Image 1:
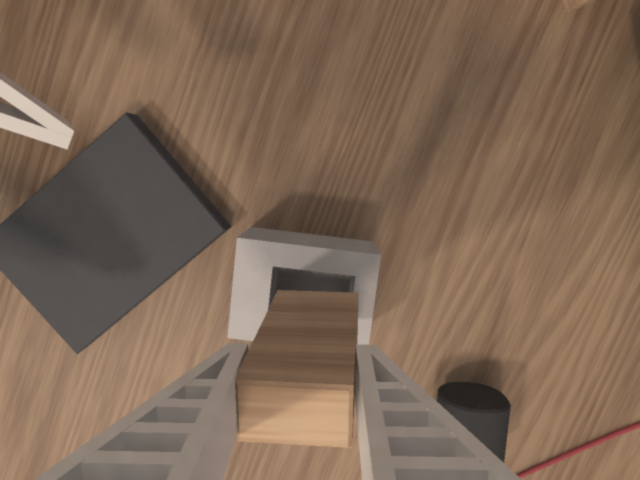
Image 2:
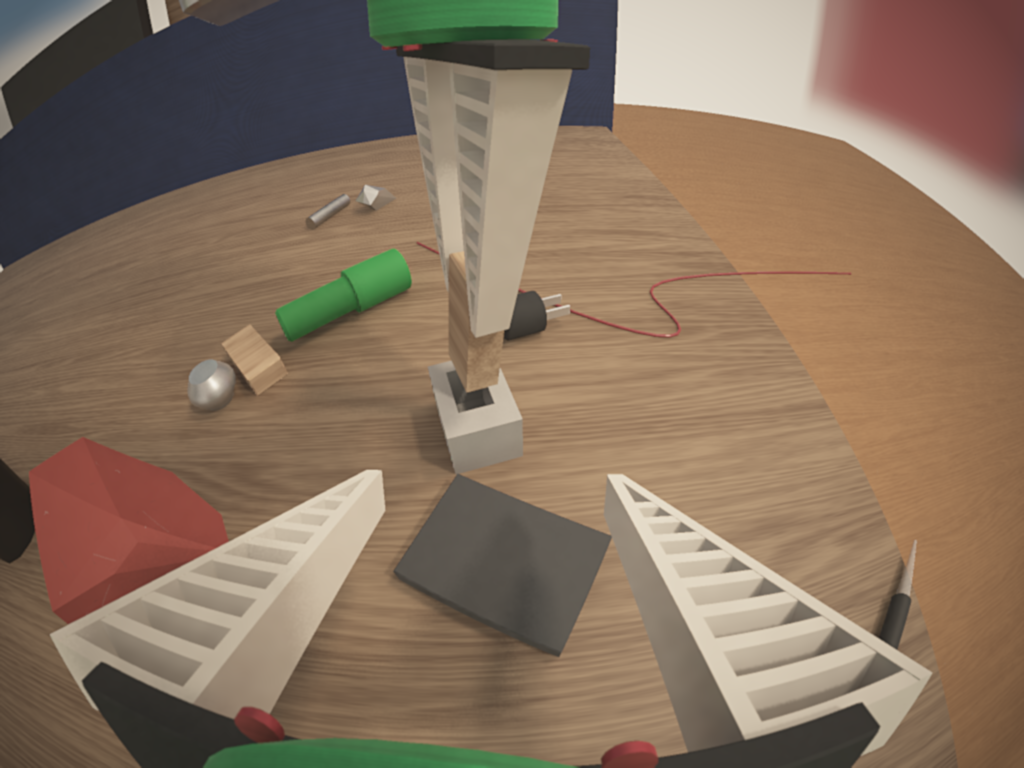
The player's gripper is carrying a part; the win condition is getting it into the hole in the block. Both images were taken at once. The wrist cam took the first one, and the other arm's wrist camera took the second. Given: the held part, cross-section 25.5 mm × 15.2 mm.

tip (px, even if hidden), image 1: [318, 312]
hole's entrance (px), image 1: [311, 296]
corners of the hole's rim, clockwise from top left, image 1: [272, 266], [355, 276], [349, 326], [267, 316]
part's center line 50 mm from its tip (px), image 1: [297, 396]
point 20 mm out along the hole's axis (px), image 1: [308, 313]
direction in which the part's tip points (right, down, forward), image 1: [0.09, -0.25, 0.96]
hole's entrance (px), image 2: [469, 387]
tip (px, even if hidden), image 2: [472, 370]
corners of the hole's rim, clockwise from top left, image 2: [445, 372], [479, 364], [494, 403], [458, 413]
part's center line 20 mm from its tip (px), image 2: [474, 338]
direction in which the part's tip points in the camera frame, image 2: [-0.09, 0.66, 0.74]
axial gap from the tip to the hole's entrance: 7.9 mm
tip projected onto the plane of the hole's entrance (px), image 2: [473, 381]
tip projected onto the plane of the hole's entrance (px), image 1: [318, 306]
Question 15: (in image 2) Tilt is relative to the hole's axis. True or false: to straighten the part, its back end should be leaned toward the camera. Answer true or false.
false
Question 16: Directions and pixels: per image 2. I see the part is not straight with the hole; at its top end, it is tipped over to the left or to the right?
It is tipped to the right.
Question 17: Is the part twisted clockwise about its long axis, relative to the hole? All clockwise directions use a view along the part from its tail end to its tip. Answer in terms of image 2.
no
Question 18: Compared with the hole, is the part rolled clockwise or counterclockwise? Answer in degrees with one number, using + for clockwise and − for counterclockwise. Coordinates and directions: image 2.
-6.2
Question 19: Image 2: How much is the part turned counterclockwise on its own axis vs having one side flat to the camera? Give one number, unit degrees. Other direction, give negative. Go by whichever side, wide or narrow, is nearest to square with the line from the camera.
22.5
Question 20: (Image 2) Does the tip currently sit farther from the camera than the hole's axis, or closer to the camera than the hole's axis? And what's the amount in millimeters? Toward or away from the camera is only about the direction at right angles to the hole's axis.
farther, 3.4 mm
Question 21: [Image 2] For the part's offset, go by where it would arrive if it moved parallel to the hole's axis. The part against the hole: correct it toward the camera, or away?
toward the camera
